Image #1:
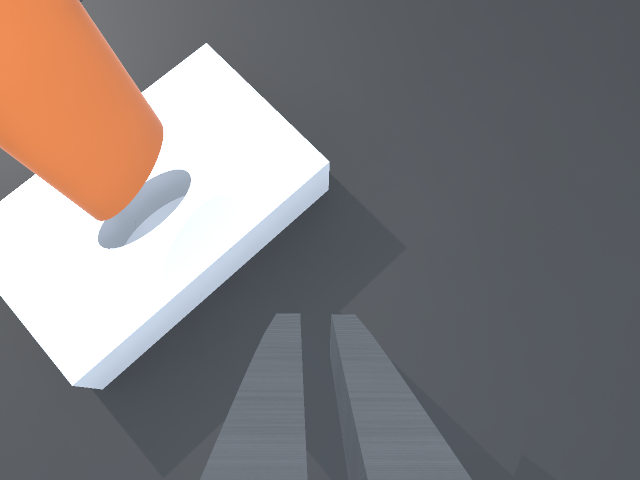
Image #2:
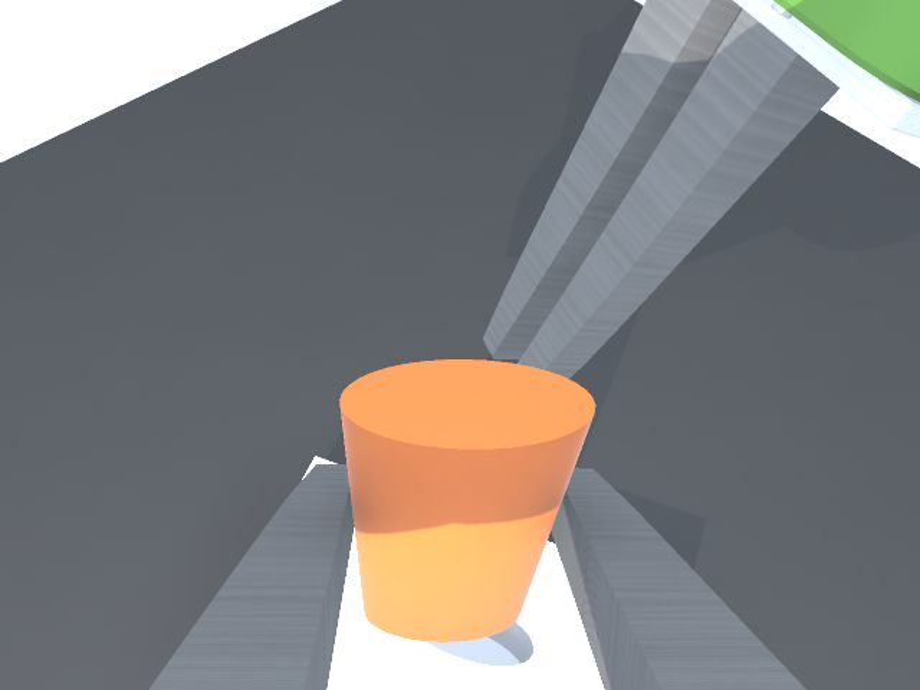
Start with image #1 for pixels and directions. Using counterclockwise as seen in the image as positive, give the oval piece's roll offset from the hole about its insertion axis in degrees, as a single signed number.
21.8
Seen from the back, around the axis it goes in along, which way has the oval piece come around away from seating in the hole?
Counterclockwise
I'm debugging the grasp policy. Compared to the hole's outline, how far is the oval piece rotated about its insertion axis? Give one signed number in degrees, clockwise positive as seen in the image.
-21.8°
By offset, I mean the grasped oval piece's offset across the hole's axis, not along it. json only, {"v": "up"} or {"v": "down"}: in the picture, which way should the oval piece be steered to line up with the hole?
{"v": "down"}
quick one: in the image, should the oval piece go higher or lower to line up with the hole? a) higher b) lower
b
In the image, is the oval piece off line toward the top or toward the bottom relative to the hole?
Toward the top
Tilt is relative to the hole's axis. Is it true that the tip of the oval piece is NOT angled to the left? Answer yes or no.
yes
